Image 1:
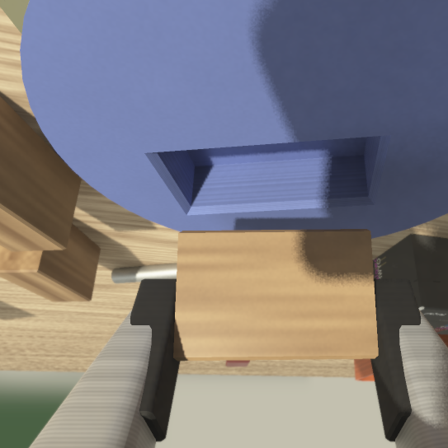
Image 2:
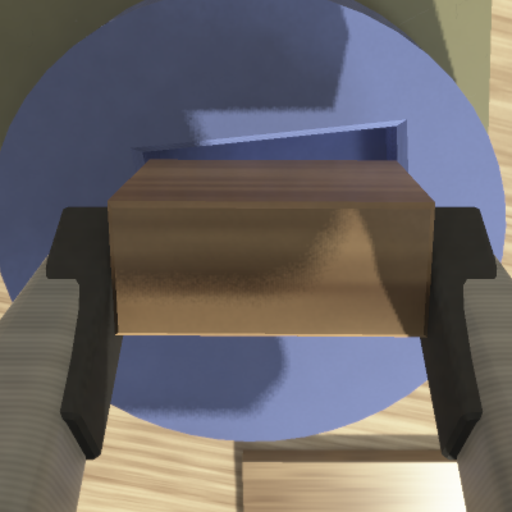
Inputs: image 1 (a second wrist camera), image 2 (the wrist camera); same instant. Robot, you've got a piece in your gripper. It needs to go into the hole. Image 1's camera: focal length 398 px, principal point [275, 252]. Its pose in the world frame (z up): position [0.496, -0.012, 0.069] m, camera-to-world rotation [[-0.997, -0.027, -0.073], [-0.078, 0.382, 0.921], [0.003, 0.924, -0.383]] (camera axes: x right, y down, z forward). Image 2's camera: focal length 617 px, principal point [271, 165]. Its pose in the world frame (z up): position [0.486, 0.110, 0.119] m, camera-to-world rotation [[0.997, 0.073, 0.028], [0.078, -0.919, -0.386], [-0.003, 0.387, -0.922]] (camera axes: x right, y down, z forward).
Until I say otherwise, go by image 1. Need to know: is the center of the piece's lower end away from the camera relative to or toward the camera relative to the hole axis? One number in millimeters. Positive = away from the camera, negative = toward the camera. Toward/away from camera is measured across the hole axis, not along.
+4

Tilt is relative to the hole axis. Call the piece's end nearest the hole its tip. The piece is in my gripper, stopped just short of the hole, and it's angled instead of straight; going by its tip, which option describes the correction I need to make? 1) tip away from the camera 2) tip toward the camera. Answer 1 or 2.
1

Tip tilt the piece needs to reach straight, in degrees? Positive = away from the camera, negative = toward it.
+11°

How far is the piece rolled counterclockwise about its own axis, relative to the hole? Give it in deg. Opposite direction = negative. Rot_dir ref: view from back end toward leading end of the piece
-6
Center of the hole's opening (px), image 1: [272, 181]
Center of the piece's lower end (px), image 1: [274, 239]
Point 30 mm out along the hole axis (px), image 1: [272, 318]
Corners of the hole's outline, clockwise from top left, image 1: [154, 157], [381, 140], [368, 202], [190, 212]
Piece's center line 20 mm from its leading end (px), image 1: [275, 333]
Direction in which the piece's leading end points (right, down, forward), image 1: [-0.01, -0.98, 0.21]
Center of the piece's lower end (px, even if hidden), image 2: [272, 211]
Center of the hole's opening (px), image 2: [275, 202]
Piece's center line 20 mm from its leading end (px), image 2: [271, 258]
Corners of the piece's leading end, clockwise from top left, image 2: [154, 162], [391, 163], [387, 259], [158, 258]
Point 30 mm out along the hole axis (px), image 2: [276, 305]
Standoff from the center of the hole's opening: 12 mm
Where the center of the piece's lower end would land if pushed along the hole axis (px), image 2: [272, 180]
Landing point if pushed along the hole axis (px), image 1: [274, 192]
